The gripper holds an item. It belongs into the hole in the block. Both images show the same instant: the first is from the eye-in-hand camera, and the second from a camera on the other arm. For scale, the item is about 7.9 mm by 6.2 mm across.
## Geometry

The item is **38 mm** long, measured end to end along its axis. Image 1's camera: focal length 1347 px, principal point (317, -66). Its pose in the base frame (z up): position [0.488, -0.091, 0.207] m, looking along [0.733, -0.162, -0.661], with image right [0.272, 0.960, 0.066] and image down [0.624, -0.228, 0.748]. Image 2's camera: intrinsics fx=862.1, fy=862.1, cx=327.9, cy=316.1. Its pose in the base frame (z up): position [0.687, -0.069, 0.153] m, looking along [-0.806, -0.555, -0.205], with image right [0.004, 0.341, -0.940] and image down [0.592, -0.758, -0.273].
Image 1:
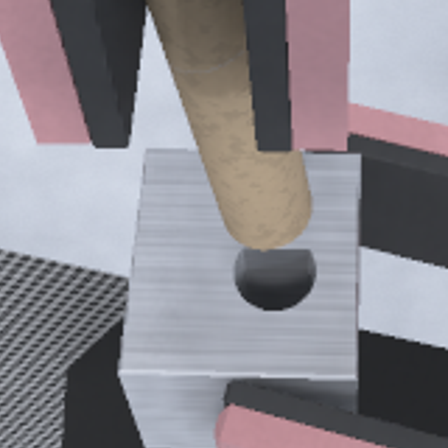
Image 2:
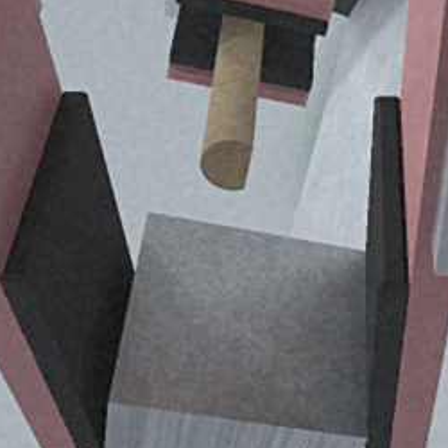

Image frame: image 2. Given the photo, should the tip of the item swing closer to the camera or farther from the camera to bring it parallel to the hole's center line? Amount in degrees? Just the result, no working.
Farther, 5 deg
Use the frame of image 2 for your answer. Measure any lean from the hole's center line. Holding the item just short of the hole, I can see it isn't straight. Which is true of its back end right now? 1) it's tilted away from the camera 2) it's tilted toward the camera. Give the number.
1
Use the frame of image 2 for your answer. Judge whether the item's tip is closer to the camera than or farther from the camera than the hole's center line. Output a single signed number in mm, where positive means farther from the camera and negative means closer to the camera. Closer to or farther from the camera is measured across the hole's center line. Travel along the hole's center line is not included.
-0.2
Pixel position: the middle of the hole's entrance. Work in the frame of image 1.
(274, 271)
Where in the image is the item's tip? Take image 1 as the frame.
(267, 208)
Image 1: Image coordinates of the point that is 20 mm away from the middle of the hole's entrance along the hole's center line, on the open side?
(267, 176)
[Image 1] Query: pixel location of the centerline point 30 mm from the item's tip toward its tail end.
(212, 16)
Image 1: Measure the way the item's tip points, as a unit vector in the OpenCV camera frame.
[0.10, 0.60, 0.79]
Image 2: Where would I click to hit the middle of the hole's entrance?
(233, 276)
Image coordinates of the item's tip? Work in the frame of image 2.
(231, 167)
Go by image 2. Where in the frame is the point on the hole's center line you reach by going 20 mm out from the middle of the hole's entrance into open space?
(247, 159)
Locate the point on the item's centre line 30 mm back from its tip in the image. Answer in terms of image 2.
(245, 45)
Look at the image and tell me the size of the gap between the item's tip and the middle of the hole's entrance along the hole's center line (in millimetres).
17.8 mm
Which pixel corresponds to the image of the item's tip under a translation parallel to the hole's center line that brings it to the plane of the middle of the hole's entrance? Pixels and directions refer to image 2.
(217, 273)
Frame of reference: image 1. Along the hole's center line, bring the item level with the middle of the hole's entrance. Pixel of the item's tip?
(274, 289)
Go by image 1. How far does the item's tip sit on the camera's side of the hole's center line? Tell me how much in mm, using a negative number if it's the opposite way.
1.9
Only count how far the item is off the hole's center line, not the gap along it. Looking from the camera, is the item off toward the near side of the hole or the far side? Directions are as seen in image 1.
Near side
